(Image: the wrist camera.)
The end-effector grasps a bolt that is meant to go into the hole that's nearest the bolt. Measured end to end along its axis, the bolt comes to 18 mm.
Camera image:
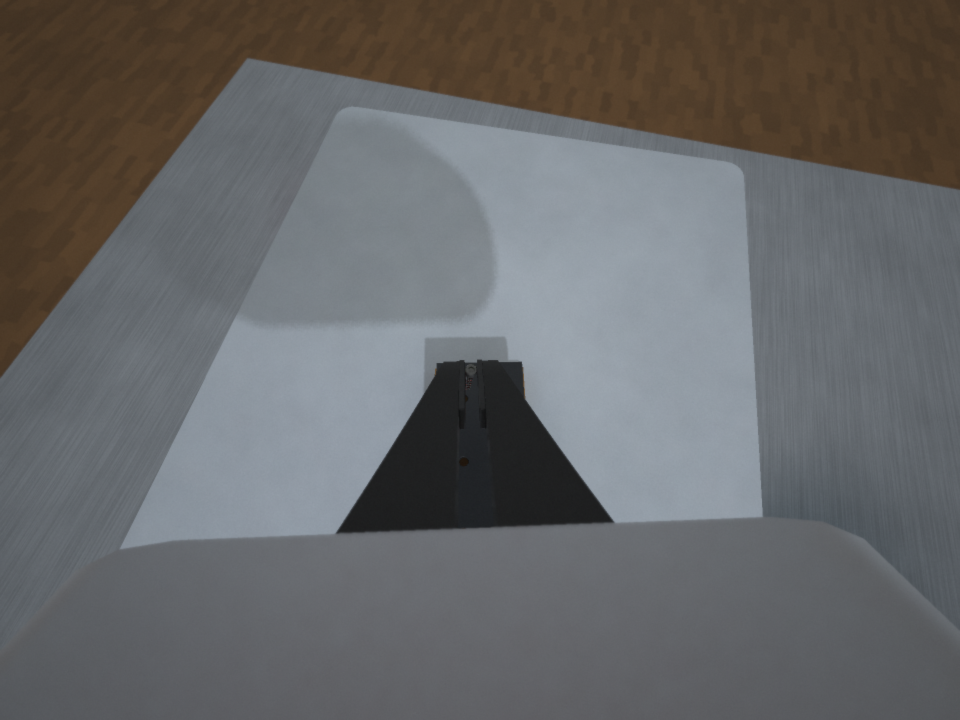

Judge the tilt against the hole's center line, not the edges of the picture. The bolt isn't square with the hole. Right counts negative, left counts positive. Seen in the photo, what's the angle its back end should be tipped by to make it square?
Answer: 7°
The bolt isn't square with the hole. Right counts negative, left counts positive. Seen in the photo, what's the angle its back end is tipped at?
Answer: -7°
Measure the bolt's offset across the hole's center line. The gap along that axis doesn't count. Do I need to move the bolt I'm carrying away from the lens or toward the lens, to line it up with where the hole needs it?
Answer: I need to move it away from the lens.
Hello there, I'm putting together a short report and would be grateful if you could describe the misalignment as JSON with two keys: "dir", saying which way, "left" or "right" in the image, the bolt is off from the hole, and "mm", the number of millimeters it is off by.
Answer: {"dir": "right", "mm": 2}
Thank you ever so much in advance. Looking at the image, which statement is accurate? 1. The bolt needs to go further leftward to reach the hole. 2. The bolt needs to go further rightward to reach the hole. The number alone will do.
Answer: 1
